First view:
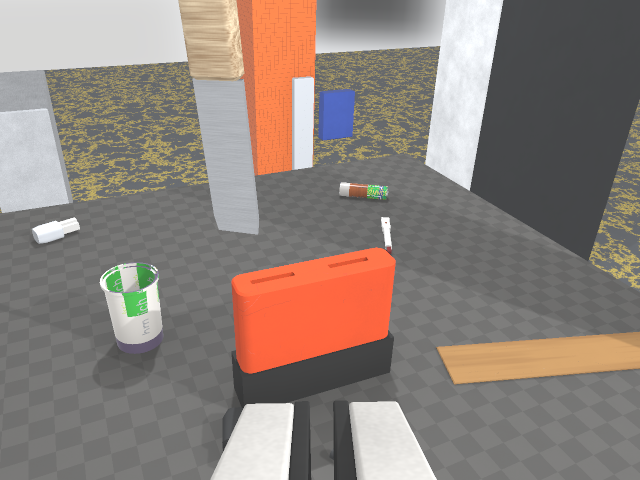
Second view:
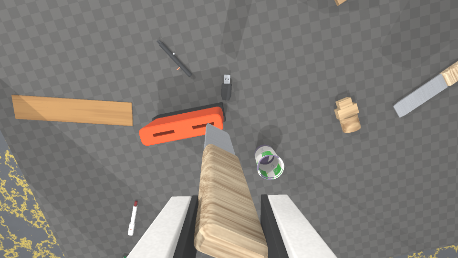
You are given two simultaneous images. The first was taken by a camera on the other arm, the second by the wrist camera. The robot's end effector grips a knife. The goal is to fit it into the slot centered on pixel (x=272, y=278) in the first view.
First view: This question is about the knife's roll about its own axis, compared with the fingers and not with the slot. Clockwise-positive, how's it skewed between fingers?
+29°
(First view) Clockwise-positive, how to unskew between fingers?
-29°
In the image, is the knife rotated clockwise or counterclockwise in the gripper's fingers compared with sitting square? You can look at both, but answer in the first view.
clockwise
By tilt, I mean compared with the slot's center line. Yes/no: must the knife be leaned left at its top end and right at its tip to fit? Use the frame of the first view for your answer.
no
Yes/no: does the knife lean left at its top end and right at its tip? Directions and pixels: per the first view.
yes
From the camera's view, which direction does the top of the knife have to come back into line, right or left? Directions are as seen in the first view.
Right
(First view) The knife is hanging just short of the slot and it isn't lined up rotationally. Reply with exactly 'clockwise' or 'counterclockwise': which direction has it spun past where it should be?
clockwise
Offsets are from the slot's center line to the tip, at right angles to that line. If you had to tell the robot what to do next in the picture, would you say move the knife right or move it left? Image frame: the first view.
I'd say move it right.
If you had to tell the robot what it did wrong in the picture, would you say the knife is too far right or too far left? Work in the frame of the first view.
I'd say it's too far left.
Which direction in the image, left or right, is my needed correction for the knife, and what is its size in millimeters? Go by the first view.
Right, 16.5 mm
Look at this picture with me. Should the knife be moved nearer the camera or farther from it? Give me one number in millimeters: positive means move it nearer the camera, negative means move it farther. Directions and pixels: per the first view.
-6.5 mm
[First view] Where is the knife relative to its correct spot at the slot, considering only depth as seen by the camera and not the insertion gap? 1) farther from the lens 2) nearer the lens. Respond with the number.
2
